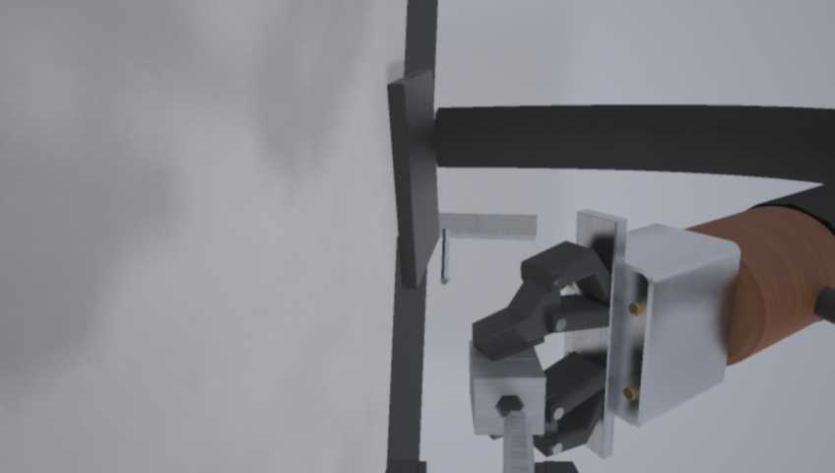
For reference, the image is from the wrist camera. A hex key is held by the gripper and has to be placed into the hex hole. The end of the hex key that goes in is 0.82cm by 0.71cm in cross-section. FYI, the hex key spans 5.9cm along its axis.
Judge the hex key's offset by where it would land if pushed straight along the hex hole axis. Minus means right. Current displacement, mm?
-1 mm
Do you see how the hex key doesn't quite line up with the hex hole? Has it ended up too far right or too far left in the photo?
It's ended up too far right.
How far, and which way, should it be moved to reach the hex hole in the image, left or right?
1 mm left
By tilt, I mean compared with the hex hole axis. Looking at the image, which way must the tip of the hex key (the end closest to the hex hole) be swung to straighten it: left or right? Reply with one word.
left
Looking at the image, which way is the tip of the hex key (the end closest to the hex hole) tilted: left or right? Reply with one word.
right
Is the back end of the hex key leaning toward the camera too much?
Yes
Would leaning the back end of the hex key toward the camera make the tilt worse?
Yes
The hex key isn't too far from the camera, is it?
Yes, it is.
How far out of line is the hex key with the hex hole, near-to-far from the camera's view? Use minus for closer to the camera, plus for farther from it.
+2 mm
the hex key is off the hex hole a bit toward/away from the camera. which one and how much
away, 2 mm
